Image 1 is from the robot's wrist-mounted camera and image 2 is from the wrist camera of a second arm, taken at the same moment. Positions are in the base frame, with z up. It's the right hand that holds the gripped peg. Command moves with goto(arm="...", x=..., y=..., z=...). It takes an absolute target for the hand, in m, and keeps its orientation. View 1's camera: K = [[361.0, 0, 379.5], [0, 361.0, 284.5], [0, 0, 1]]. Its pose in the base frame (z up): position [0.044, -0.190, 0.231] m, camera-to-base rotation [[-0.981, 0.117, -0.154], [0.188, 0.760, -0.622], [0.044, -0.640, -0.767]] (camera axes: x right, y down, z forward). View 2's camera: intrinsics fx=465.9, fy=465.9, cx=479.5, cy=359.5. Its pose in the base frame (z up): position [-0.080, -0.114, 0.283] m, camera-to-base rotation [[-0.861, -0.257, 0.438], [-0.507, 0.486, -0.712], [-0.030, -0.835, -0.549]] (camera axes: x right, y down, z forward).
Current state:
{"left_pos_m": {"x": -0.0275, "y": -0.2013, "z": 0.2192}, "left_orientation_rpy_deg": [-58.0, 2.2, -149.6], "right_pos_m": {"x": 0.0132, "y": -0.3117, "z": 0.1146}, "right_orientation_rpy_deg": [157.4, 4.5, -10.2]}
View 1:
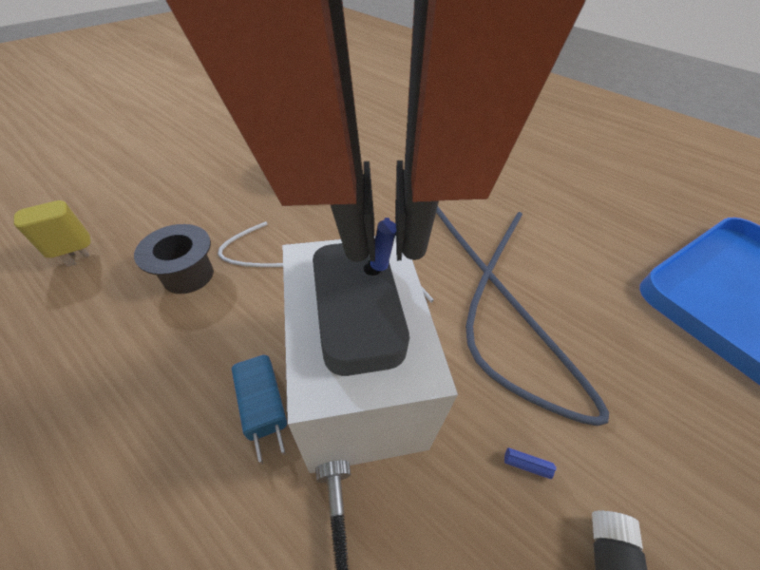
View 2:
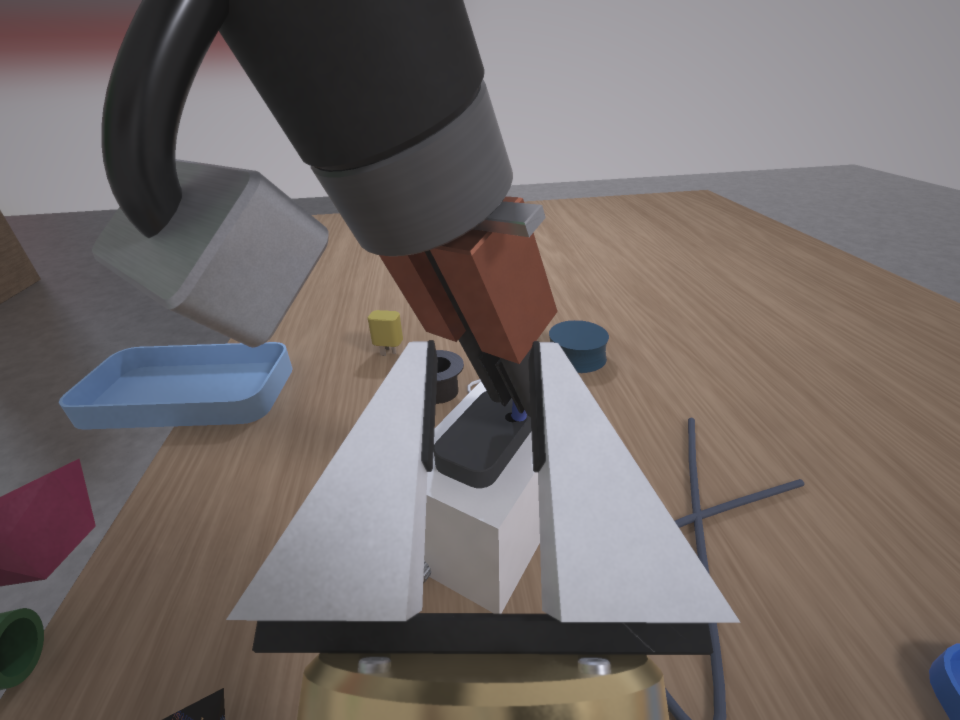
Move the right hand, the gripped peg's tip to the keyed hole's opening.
goto(arm="right", x=0.0170, y=-0.3102, z=0.1130)
